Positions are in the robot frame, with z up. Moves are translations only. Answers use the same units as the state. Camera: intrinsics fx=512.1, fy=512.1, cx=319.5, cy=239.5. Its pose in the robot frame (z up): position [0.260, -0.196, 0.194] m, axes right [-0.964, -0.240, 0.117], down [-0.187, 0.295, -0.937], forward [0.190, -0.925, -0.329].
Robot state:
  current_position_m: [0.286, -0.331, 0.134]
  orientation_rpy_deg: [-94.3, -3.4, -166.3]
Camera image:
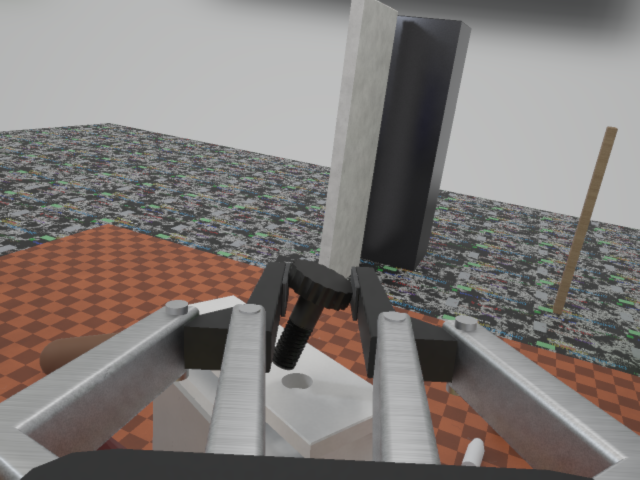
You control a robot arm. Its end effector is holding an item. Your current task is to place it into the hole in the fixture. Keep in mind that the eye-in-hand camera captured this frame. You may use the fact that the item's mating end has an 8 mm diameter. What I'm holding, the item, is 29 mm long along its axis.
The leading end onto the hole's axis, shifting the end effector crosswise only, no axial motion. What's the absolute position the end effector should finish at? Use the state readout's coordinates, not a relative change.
[0.282, -0.333, 0.134]
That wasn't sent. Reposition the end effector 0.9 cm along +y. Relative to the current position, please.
[0.000, 0.009, 0.000]
